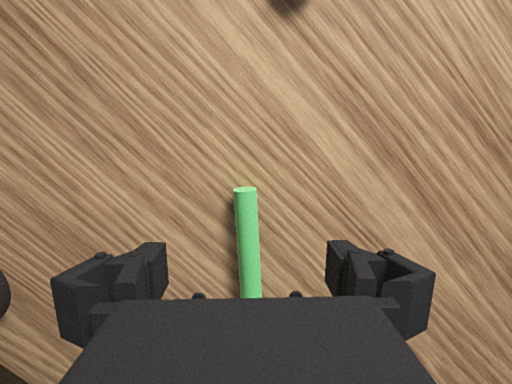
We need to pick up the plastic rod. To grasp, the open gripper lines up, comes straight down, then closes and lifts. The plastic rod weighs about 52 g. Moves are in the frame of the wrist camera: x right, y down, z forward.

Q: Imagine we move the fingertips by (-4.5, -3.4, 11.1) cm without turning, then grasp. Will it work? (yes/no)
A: no
